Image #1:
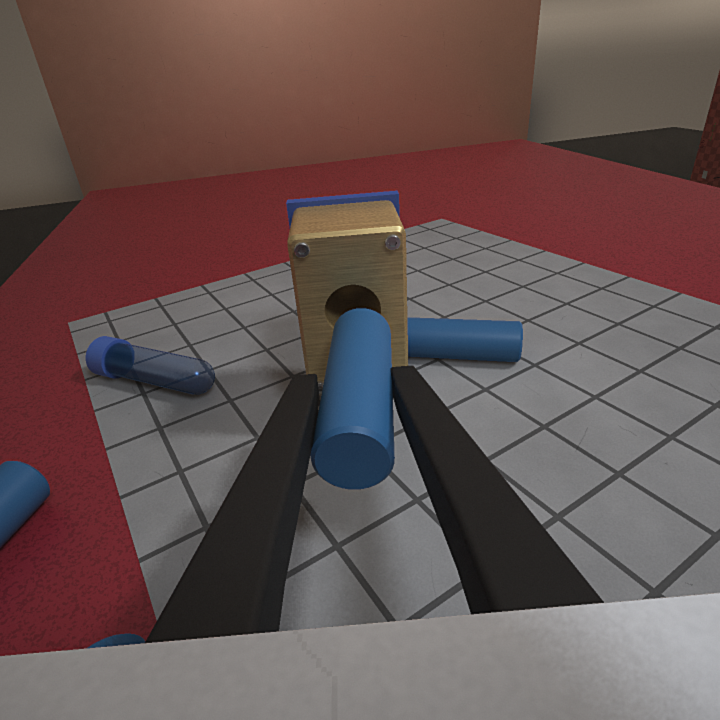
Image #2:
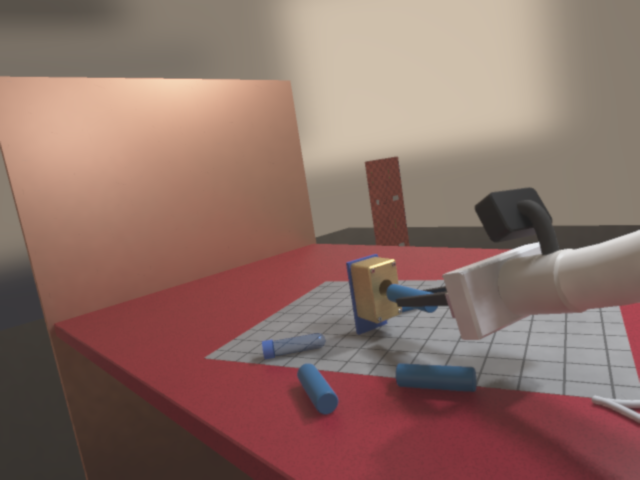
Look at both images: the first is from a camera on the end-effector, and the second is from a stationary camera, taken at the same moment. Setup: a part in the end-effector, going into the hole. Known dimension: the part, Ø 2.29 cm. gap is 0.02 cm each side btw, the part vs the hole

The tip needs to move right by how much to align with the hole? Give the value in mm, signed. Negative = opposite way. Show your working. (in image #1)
Tip at x=361, y=333, hole at x=352, y=310
Gap along the axis ≈ 10.1 mm
Pushed straight in, it lands at x=360, y=321
Its miss has a component of 6.4 px right
Scale that way ≈ 2.42 px/mm
Offset = 6.4 / 2.42 = 2.6 mm
Final answer: -2.6

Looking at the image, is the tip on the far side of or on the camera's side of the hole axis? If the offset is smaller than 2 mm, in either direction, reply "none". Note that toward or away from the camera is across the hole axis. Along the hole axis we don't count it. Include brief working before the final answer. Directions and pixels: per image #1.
Image #1: tip at x=361, y=333, hole at x=352, y=310
Image #2: tip at x=393, y=292, hole at x=386, y=288
Let g be the gap along the axis, d the offset away from image #1's camera, and s the offset to the right in image #1
s ≈ 2.6 mm
In image #1 it looks 9.1 mm out along the axis: 0.44 g + 0.9 d - 0.01 s = 9.1
In image #2 it looks 10.2 mm out along the axis: 0.65 g + 0.35 d + 0.67 s = 10.2
Solving: g = 10.3 mm, d = 5.1 mm
Final answer: Far side

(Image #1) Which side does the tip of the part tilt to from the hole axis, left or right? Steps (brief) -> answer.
Tip at x=361, y=333
50 mm back along its center line: x=356, y=407
If it were straight, that would be at x=371, y=410
The difference has a component of 15.1 px left
At about 3.2 px/mm, that's 15.1 / 3.2 = 4.7 mm
Its back end leans asin(4.7 / 50) = 5° that way, so its tip points right
Final answer: Right

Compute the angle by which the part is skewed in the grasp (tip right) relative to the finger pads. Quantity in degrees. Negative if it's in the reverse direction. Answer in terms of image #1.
5

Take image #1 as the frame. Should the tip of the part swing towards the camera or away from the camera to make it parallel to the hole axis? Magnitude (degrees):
Towards, 2°

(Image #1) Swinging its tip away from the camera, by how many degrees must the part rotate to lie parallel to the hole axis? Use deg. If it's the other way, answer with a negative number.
-2
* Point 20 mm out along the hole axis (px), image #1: x=355, y=334
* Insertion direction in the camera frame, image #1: [-0.05, -0.51, 0.86]
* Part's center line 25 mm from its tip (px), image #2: x=405, y=296
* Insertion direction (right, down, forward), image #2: [-0.51, -0.05, 0.86]
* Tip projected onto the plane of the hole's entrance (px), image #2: x=388, y=291
